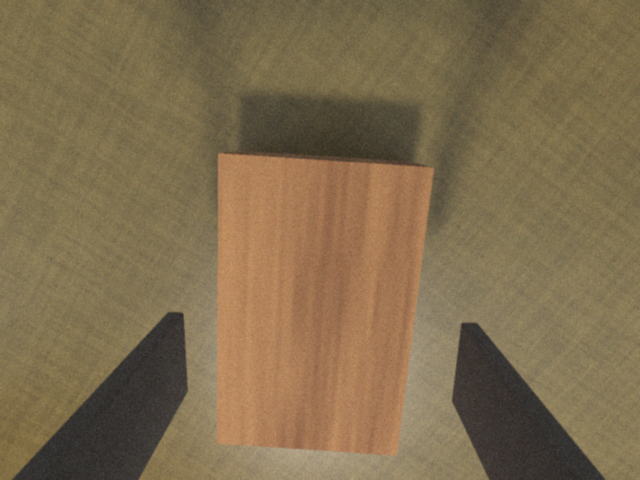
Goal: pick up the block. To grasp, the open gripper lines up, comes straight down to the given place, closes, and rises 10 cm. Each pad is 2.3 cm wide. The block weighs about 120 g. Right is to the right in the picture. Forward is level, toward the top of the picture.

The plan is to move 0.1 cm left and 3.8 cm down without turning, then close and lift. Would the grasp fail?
No.
